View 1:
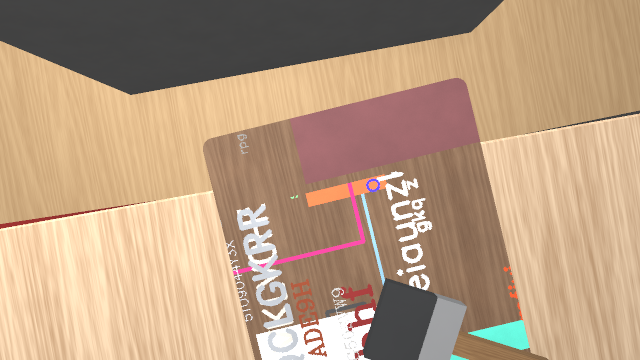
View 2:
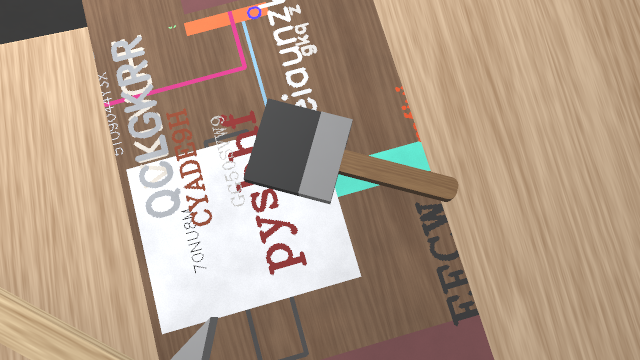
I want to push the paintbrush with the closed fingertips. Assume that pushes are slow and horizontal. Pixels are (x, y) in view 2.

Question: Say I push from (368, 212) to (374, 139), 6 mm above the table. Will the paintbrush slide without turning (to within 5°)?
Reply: No
